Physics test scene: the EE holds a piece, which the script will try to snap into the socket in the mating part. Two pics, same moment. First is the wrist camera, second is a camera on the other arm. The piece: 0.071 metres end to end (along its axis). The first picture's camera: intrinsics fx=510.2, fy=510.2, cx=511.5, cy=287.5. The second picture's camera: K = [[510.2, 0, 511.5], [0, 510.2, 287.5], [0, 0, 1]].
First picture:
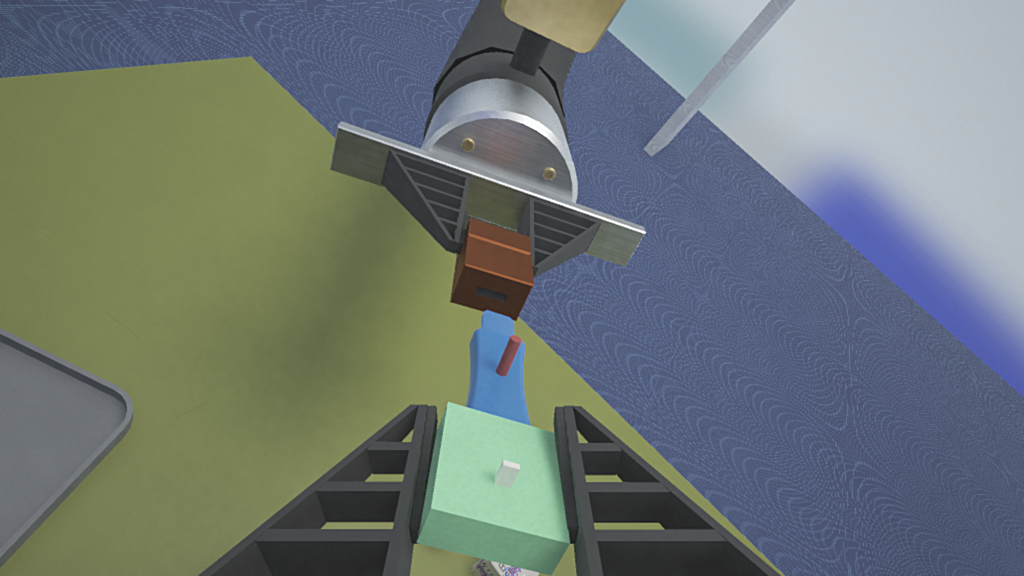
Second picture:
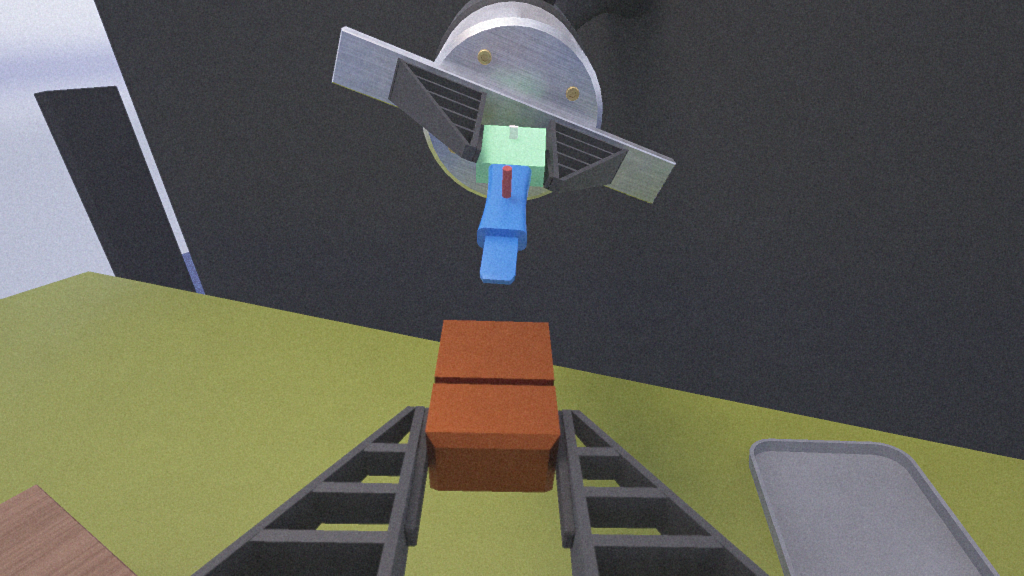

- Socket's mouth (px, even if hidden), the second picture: (495, 347)
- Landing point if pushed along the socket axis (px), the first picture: (498, 280)
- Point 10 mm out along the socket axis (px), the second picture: (496, 318)
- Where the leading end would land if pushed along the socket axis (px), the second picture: (495, 327)

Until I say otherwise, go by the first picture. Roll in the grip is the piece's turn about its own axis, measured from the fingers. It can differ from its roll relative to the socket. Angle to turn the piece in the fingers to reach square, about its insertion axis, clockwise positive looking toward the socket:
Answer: -19.2°

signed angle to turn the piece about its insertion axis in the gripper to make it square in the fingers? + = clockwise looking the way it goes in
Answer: -19.2°

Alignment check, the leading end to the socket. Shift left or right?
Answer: Left

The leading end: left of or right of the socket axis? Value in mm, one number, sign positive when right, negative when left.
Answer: 2
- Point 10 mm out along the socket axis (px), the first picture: (490, 314)
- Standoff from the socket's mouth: 17 mm

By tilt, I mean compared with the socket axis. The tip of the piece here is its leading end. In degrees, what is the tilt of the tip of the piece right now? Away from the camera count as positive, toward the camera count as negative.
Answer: +10.8°

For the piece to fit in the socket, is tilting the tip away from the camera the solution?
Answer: No
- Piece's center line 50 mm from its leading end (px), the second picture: (510, 169)
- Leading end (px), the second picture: (496, 281)
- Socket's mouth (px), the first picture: (491, 294)
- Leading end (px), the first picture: (497, 315)
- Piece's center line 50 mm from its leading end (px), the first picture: (495, 444)

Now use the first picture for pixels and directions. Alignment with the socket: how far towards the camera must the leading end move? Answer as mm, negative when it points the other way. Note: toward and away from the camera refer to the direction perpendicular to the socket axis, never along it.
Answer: -5

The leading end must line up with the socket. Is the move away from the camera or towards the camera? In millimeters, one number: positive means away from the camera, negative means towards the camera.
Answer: 5

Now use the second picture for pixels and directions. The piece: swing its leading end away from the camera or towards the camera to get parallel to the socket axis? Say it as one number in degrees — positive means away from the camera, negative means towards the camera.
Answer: -10.2

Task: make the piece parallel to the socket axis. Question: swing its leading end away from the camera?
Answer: No
